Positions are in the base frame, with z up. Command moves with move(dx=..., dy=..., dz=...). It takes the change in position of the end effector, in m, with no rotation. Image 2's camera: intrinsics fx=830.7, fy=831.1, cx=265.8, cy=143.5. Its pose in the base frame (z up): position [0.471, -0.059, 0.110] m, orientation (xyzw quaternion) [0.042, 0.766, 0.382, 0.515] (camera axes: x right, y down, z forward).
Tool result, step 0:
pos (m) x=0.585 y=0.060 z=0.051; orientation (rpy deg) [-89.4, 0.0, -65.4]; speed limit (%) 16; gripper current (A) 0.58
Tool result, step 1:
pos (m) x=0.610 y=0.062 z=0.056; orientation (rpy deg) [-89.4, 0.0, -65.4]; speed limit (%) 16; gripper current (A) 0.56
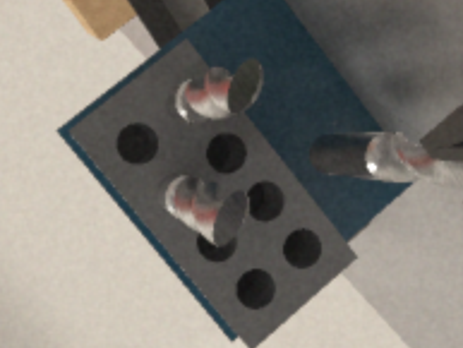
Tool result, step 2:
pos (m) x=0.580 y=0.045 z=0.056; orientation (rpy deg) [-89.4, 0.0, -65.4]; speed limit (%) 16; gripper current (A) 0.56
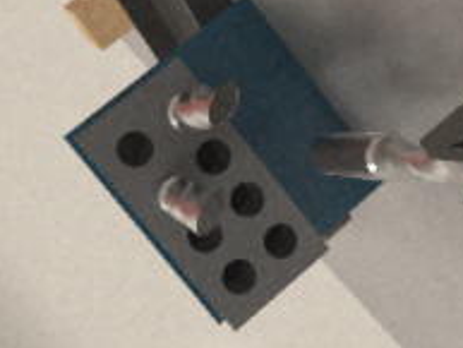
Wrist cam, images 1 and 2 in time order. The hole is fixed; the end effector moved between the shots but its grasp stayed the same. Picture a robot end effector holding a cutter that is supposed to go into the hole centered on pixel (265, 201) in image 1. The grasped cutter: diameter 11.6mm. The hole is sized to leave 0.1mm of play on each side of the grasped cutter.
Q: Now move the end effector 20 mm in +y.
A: move(dx=0.000, dy=0.020, dz=0.000)
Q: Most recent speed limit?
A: 16%
